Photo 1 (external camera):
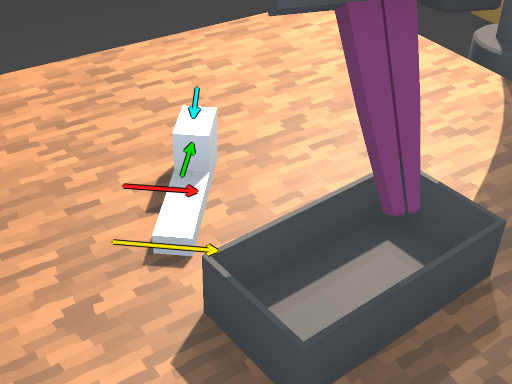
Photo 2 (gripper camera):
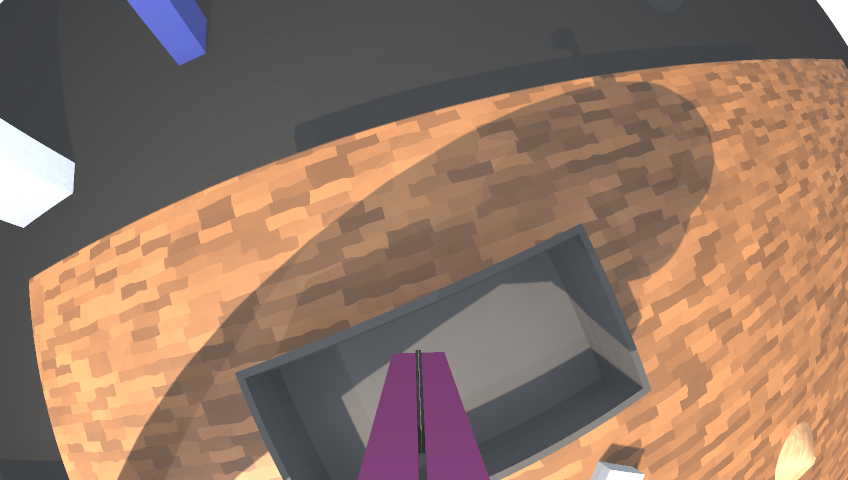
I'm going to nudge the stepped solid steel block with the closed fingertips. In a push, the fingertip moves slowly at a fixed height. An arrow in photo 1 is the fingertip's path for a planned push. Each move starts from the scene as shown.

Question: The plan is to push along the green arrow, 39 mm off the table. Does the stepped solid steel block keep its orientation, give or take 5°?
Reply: Yes.

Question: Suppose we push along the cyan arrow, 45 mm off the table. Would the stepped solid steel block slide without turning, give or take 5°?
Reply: Yes.
